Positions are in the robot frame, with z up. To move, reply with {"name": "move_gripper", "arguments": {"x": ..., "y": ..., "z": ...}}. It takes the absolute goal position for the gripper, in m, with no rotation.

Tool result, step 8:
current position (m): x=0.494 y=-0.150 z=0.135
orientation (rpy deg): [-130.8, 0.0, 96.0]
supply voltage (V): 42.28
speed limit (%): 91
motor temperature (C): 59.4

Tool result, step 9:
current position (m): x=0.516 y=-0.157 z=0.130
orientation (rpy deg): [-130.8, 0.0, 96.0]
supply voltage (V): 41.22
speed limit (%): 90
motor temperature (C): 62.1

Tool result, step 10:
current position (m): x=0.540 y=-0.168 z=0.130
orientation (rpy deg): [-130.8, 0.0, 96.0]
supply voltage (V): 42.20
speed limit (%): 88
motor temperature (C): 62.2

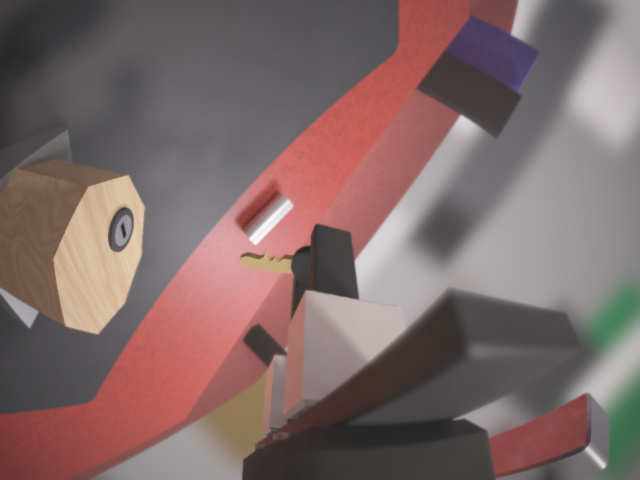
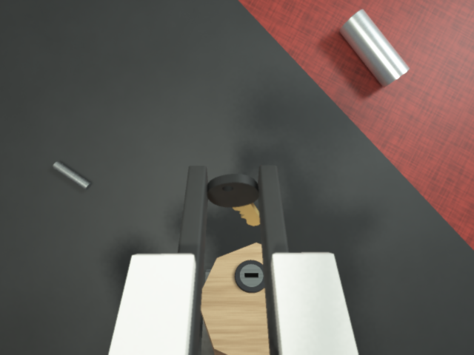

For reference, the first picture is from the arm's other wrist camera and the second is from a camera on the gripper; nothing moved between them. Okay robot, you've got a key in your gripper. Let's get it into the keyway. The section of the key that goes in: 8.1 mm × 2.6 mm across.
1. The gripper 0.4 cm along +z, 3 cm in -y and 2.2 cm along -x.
{"name": "move_gripper", "arguments": {"x": 0.518, "y": -0.198, "z": 0.134}}
